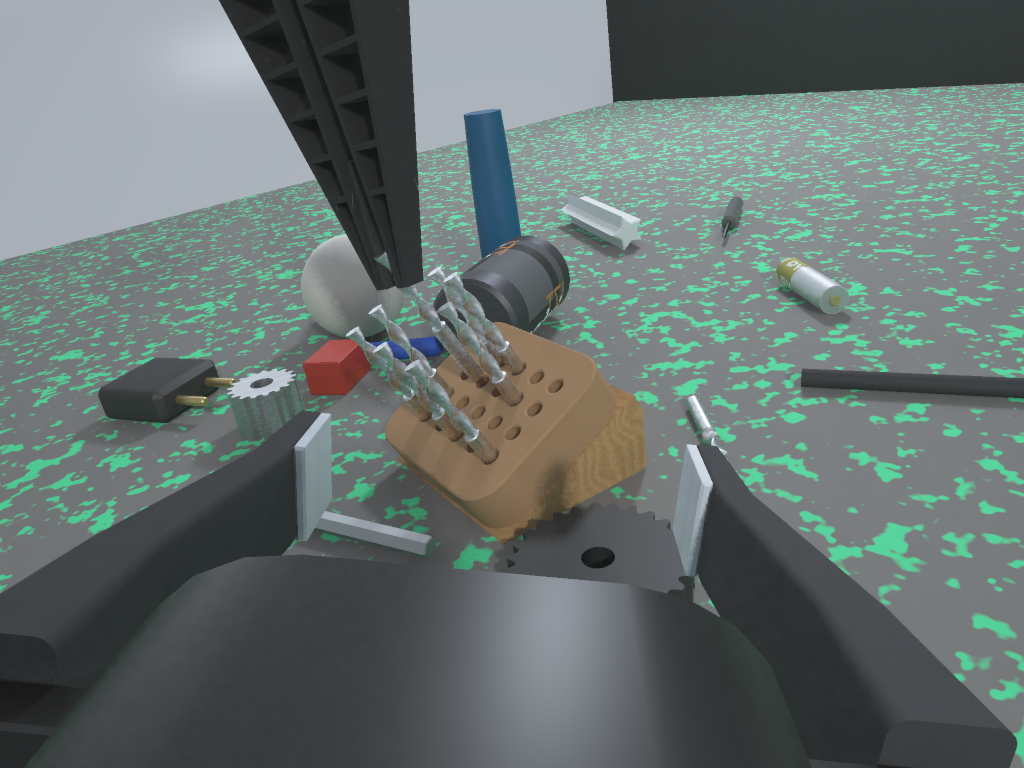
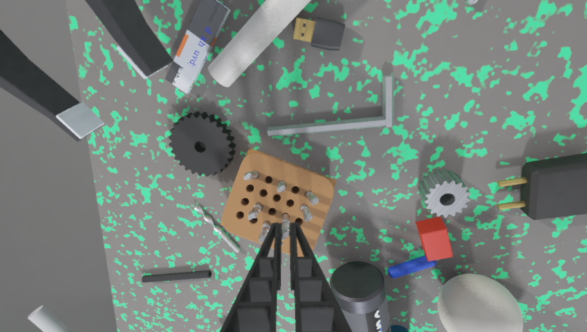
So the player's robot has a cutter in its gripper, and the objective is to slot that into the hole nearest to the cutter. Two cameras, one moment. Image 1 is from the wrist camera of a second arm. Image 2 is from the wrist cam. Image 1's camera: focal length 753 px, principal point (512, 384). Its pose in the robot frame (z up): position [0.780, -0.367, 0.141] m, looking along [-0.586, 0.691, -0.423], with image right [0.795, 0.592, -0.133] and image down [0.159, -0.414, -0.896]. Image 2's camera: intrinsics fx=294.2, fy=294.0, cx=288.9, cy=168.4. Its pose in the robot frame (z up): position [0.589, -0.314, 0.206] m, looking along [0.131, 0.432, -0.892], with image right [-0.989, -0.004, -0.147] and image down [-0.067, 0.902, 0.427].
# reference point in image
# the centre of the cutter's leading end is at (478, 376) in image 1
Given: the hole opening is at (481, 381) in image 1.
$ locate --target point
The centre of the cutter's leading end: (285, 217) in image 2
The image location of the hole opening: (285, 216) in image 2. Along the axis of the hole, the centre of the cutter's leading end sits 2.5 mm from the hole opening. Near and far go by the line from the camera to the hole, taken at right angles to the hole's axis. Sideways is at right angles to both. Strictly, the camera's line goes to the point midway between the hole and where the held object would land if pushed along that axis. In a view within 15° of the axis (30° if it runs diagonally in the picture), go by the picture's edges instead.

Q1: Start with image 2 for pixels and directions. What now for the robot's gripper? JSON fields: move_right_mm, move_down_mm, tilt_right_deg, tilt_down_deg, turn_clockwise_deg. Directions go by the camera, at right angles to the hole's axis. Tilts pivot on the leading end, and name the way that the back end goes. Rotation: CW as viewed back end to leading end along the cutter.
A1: {"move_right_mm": 0.0, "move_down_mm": 0.0, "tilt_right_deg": 0, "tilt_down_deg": 0, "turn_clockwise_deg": 0}

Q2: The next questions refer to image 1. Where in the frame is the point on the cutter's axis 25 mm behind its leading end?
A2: (438, 327)

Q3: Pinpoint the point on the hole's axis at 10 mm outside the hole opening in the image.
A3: (466, 362)

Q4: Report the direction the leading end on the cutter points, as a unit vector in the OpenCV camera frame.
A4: [0.49, 0.64, 0.59]

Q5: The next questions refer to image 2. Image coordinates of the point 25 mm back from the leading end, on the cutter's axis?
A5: (285, 223)

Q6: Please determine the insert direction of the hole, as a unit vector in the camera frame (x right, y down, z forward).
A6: [-0.01, 0.00, 1.00]

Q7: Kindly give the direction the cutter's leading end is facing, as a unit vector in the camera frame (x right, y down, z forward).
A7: [-0.01, 0.00, 1.00]

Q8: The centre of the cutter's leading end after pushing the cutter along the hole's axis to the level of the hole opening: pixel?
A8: (285, 216)

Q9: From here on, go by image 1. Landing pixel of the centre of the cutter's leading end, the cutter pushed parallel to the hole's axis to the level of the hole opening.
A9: (481, 381)

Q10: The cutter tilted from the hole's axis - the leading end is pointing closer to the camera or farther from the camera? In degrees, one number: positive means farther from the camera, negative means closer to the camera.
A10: 0
